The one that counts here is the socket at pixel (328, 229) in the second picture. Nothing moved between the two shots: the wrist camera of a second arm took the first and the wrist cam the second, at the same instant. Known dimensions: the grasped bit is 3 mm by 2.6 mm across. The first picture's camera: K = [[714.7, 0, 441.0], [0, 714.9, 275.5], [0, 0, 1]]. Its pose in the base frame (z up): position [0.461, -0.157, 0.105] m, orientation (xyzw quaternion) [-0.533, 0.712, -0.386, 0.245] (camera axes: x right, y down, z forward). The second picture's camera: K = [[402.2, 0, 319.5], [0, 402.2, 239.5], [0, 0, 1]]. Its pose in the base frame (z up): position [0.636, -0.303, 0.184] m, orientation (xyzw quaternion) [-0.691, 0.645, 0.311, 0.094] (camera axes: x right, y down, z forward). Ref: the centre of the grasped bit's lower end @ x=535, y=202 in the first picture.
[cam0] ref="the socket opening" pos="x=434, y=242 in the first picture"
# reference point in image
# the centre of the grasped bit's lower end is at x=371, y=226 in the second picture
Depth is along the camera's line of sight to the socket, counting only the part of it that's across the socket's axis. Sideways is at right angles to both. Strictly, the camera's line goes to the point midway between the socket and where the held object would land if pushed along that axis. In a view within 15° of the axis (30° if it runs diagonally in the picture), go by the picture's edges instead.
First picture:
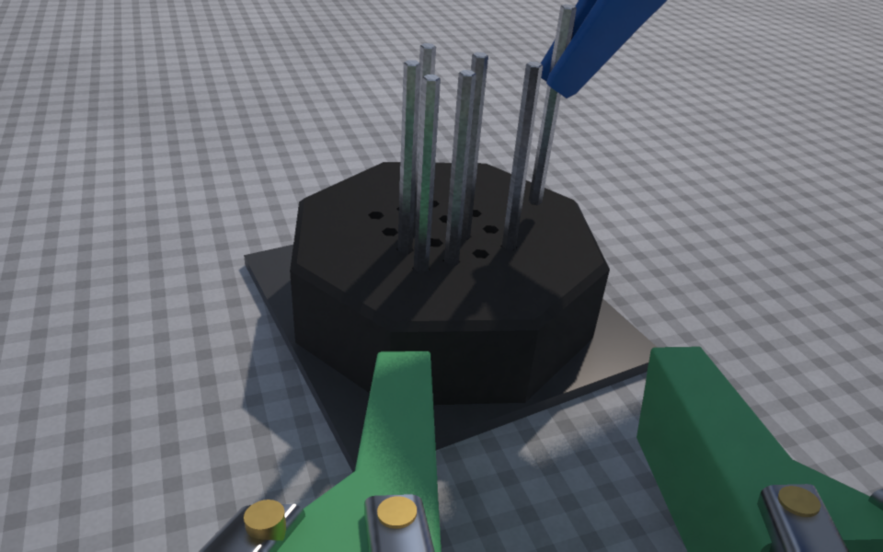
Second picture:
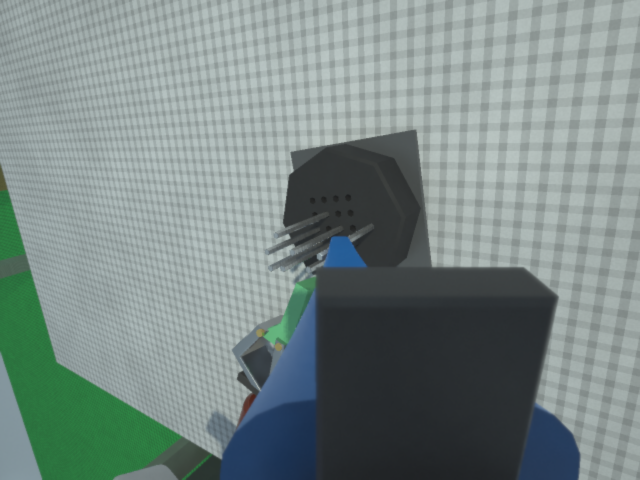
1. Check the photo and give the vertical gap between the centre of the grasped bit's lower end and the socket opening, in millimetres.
3.5 mm

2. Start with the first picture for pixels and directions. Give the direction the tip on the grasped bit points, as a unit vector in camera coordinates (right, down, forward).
[-0.07, 0.80, 0.60]

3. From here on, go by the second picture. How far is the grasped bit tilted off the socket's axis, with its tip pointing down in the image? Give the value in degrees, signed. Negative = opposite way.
-1

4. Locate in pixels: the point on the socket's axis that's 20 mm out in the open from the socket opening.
x=305, y=240

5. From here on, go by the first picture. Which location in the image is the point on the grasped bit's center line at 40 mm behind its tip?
x=566, y=20

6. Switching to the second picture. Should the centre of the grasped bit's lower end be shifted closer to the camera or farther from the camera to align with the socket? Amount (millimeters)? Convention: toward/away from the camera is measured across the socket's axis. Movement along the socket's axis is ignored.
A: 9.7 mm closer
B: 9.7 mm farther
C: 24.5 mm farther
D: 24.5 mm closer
C

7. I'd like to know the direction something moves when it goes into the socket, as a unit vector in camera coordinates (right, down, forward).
[0.55, -0.27, 0.79]

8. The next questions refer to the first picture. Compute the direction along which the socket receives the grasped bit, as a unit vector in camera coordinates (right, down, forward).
[-0.06, 0.81, 0.58]

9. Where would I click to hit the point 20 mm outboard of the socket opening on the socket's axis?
x=440, y=156

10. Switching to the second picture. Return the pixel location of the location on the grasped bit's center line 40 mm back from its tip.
x=323, y=254

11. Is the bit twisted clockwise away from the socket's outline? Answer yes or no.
Yes

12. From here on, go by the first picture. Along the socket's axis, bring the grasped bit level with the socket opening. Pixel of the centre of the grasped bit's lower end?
x=532, y=215

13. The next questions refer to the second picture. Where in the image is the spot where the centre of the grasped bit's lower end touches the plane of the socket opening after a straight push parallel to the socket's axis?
x=374, y=224

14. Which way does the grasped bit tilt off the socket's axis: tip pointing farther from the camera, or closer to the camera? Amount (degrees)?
0°
